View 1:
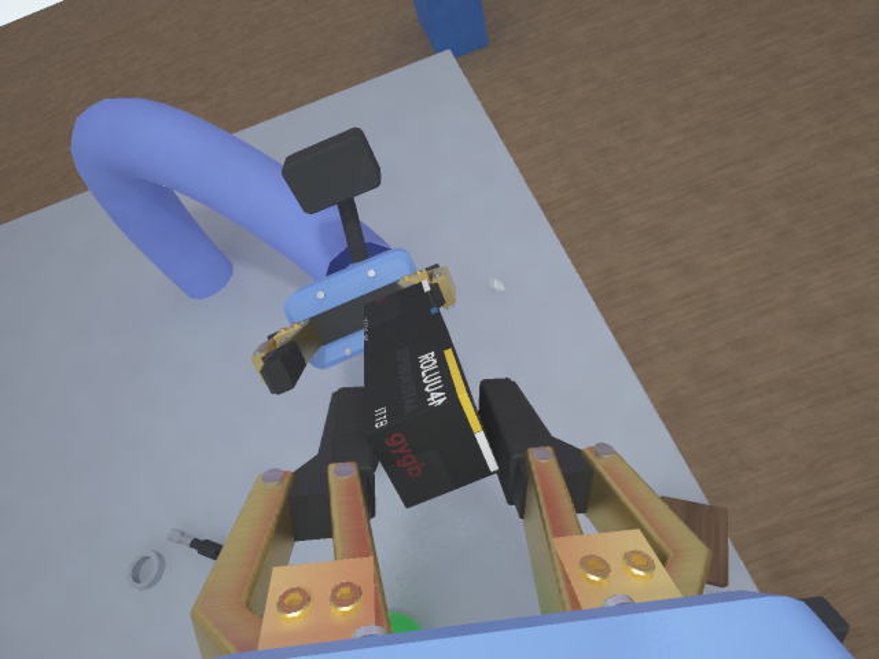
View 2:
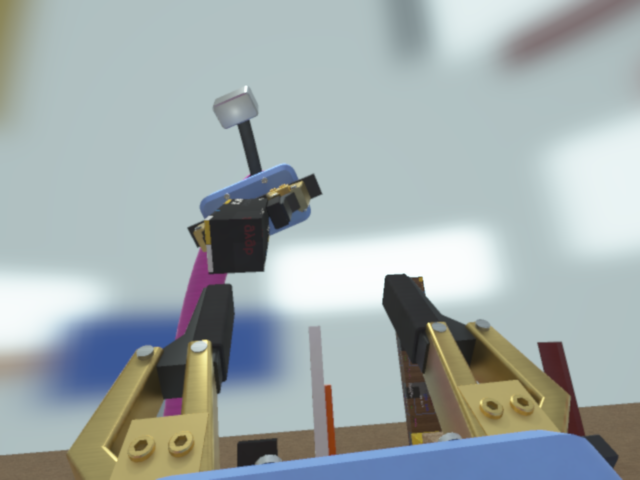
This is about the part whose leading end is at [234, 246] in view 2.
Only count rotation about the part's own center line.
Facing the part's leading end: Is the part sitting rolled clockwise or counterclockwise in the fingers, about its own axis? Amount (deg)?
clockwise, 22 deg

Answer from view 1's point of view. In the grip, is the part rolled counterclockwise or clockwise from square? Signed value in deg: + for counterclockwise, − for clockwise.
22

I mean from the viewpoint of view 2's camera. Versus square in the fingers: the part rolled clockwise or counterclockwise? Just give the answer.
clockwise

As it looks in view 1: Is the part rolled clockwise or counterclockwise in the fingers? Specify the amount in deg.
counterclockwise, 22 deg
